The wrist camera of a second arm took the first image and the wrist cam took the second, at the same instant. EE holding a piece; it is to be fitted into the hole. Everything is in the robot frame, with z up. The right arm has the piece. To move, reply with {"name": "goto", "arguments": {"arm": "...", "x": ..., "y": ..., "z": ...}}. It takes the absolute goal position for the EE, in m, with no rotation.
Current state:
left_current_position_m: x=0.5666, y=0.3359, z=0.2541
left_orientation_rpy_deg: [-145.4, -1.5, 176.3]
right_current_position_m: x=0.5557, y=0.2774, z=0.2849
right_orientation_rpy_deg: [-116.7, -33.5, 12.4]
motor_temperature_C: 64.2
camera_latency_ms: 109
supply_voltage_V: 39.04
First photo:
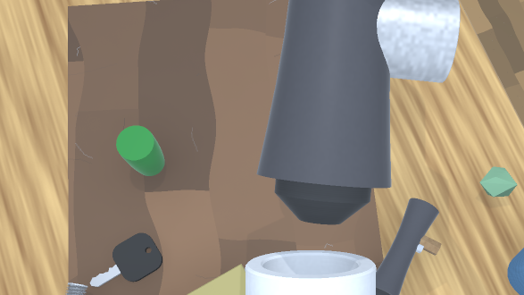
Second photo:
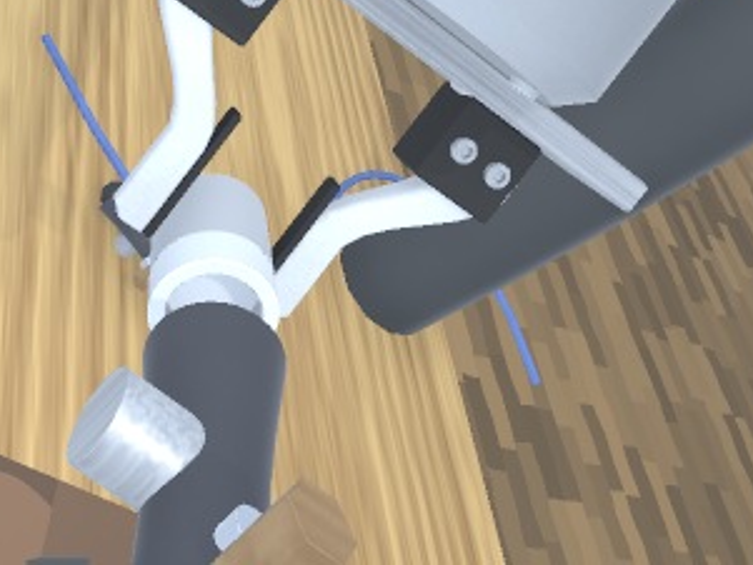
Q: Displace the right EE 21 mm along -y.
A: {"name": "goto", "arguments": {"arm": "right", "x": 0.5557, "y": 0.2564, "z": 0.2849}}

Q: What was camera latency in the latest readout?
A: 109 ms
